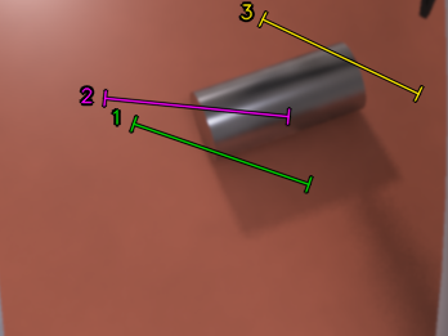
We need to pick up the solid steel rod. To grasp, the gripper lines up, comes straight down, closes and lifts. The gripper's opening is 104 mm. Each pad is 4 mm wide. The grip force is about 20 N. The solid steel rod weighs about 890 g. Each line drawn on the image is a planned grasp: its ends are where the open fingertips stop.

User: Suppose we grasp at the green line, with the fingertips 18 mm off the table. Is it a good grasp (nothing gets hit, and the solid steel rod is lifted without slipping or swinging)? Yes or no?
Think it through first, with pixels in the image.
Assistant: Open fingertips: (133, 124) and (308, 184)
Way in: clear.
The fingers overlap it by 17 mm from their tips.
They meet a corner or a slope.
That's too steep for friction to hold.
Answer: No
